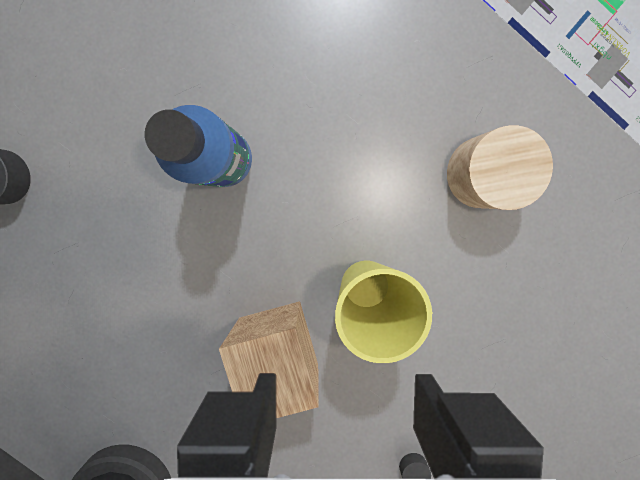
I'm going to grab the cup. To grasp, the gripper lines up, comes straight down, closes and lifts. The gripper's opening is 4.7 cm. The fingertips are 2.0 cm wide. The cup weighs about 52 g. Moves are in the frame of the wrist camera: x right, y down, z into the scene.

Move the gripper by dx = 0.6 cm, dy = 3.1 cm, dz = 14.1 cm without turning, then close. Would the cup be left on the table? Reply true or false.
true

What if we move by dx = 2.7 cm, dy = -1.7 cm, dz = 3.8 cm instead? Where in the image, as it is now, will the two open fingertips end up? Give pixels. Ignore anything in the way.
(346, 325) and (452, 326)

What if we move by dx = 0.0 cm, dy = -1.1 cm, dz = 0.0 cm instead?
(277, 367) and (413, 368)

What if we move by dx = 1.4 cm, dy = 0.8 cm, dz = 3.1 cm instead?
(318, 388) and (428, 388)

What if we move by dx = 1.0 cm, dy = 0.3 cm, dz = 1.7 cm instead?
(306, 388) and (427, 389)

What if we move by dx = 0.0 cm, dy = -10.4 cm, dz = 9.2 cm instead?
(294, 156) and (375, 157)

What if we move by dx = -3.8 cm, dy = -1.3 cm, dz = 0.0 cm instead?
(166, 361) and (302, 362)

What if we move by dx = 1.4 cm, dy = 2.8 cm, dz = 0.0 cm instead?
(317, 479) and (453, 479)
